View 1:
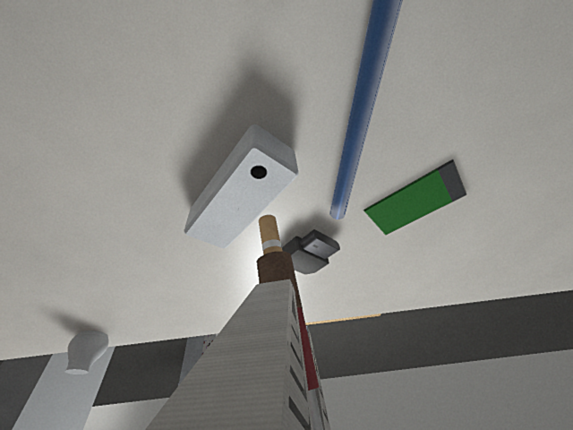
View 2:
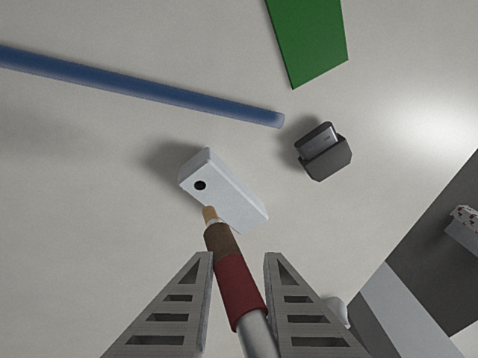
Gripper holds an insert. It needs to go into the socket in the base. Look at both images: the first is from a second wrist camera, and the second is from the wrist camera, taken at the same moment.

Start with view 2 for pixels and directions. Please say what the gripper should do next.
Swing the insert's back end 11.5° left and 4.7° away from the camera, pivoting on its tip. Shift the insert 3.7 mm left and 1.9 mm away from the camera. Then push it straight in.

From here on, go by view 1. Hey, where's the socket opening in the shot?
(258, 172)

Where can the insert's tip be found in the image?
(267, 219)

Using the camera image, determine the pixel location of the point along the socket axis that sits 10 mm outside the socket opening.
(258, 189)

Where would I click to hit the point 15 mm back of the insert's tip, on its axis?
(274, 261)

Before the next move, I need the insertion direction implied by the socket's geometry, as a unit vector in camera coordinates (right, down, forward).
[-0.08, -0.70, 0.71]

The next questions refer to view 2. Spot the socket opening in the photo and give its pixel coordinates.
(200, 185)

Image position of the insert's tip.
(208, 210)

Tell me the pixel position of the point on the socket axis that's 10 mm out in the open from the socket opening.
(199, 197)

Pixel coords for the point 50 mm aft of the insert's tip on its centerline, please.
(256, 337)

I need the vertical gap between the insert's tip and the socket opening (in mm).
21.6 mm

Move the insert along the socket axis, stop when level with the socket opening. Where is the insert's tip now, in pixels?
(207, 182)

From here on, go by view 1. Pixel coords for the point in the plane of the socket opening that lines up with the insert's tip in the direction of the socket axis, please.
(265, 179)

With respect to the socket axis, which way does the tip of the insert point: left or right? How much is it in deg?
left, 7.0°

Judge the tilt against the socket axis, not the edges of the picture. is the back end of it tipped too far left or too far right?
right
